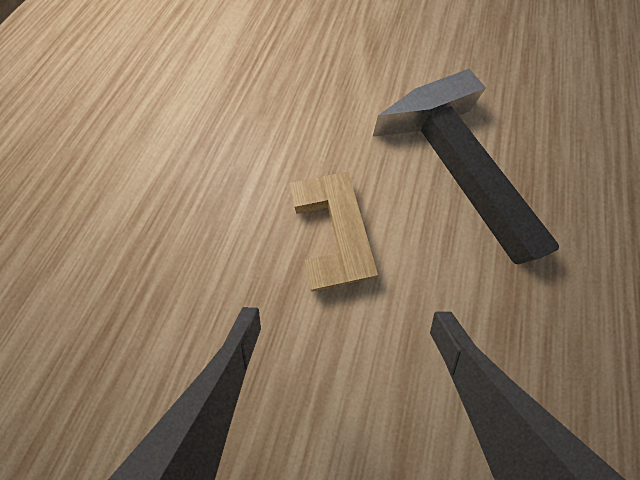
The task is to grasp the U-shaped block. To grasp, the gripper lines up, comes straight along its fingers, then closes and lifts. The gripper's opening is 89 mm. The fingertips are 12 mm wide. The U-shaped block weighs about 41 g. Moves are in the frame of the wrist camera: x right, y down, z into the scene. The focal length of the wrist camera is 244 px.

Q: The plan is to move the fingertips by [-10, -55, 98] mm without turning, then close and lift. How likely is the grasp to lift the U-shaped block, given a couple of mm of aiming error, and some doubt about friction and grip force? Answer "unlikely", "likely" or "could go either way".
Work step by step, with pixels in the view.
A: Open fingertips: [274, 225] and [371, 226]
Their height above the table: 9 mm
Way in: clear.
The fingers overlap it by 15 mm from their tips.
Width at the pads: 25 mm
Once gripped, the pads press on it head-on.
Weight: about 41 g
Center of mass: [335, 228]
The pads can hold that.
Answer: likely

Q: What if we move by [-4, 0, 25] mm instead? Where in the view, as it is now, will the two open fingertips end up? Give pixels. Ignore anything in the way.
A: [263, 305] and [406, 308]

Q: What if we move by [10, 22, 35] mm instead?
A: [287, 334] and [422, 337]

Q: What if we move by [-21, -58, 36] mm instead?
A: [242, 215] and [375, 217]

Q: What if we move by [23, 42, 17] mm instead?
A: [305, 379] and [457, 384]

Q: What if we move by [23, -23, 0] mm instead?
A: [303, 274] and [476, 277]

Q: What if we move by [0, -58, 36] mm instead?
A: [273, 215] and [406, 216]

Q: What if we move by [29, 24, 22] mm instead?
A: [316, 346] and [463, 349]
